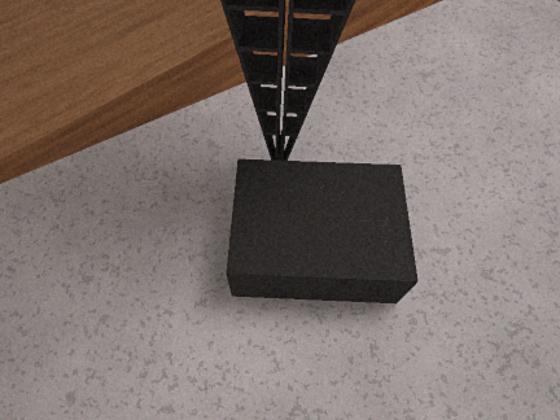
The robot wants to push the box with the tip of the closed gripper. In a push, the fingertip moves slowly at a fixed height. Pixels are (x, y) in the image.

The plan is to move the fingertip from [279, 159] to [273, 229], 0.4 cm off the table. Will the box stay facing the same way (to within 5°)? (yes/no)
no
